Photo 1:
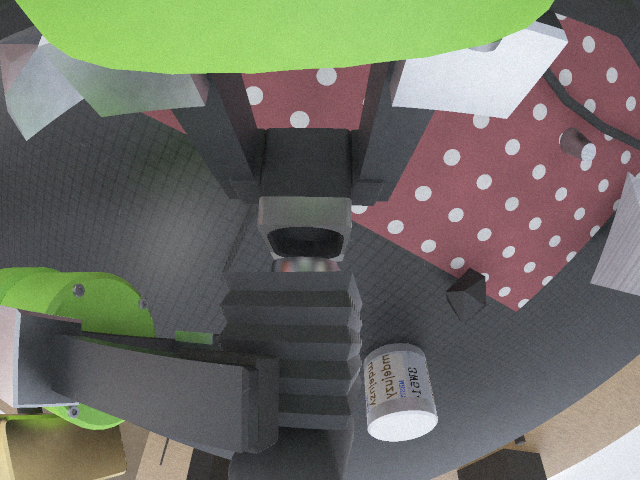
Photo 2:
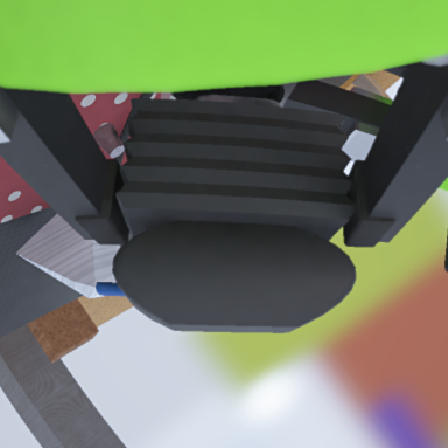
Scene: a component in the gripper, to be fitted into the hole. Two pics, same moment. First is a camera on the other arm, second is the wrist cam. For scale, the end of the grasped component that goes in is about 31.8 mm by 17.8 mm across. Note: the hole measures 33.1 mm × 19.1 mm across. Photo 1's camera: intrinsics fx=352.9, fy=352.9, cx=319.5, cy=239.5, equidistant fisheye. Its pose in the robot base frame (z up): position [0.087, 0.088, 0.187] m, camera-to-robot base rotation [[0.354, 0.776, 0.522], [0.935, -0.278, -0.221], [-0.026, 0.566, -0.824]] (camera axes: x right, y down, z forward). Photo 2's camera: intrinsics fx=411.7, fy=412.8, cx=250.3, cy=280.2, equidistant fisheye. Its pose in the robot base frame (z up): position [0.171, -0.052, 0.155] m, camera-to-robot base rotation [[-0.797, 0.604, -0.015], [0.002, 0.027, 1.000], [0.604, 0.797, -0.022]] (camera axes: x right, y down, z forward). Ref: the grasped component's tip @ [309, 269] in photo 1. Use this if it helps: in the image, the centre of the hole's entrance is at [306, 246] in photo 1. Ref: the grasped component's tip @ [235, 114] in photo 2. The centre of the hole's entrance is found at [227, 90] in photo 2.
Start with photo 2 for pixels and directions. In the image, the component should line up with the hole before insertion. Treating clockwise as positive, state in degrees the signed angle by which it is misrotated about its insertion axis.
-9°

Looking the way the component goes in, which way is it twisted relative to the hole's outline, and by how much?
Counterclockwise, 9°

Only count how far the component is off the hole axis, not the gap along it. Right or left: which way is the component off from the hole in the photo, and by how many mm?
Right, 3 mm

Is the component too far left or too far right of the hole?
right

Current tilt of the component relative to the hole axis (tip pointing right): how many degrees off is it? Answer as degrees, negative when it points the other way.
0

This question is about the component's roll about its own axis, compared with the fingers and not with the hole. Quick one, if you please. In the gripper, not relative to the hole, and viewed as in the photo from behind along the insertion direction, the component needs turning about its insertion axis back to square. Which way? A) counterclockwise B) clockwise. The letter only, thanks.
A

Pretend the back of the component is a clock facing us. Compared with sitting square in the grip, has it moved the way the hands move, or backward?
It has moved the way the hands move, 8°.

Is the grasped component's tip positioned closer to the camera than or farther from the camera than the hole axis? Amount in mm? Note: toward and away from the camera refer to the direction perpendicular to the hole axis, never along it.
2 mm farther

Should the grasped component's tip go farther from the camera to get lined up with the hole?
No

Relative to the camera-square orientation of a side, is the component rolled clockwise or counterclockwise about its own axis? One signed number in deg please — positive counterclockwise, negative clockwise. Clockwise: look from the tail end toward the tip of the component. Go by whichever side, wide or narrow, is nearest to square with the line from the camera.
-6
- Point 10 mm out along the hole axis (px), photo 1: [305, 279]
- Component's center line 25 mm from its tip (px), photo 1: [307, 360]
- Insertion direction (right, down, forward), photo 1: [0.02, -0.96, 0.29]
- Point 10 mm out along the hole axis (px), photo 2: [226, 115]
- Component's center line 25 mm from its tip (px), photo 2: [234, 188]
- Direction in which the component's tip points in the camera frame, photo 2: [0.00, -0.97, 0.24]
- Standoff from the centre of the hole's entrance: 8 mm
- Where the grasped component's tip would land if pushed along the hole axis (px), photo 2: [236, 94]
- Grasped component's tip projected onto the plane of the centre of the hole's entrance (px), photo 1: [310, 243]

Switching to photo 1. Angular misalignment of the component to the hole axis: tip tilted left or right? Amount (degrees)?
0°
